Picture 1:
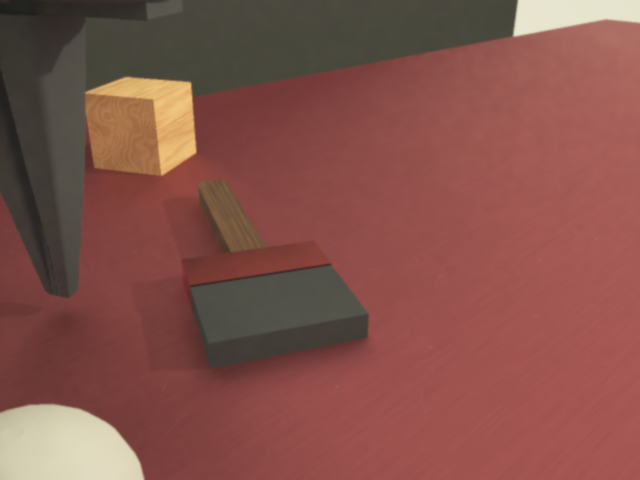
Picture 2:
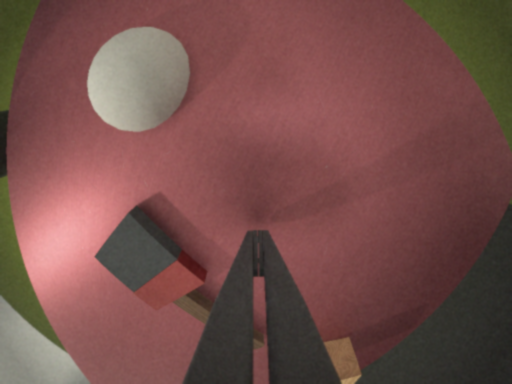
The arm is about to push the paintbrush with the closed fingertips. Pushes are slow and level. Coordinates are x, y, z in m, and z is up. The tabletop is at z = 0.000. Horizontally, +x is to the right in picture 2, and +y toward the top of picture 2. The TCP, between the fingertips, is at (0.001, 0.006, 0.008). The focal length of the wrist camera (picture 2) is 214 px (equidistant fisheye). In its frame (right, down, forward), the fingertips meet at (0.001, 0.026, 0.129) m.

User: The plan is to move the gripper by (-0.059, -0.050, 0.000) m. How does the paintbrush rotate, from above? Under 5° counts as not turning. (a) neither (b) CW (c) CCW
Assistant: a

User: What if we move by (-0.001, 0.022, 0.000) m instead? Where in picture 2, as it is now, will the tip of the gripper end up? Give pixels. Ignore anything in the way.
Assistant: (255, 201)
